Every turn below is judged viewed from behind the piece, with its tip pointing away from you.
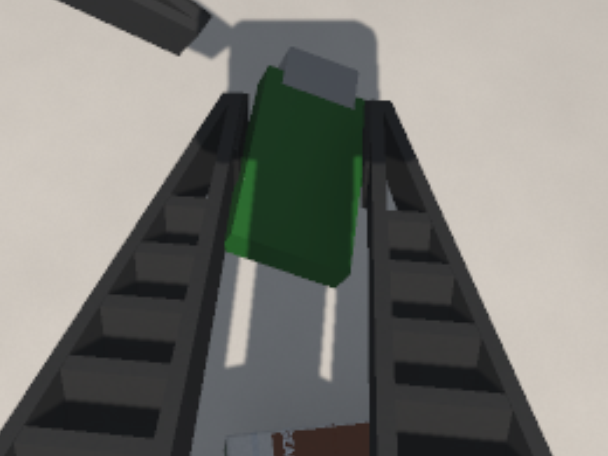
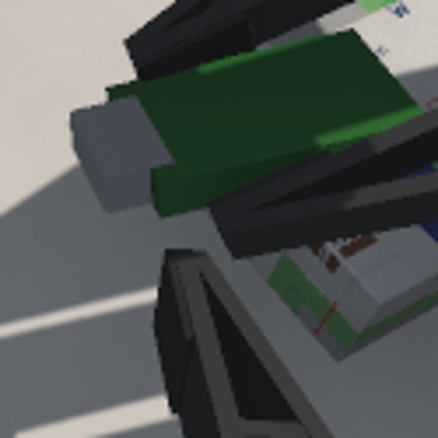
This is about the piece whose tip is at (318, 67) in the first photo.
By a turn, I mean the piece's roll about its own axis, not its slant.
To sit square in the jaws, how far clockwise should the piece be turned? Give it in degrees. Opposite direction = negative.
-21
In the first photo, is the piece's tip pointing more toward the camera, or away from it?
Away
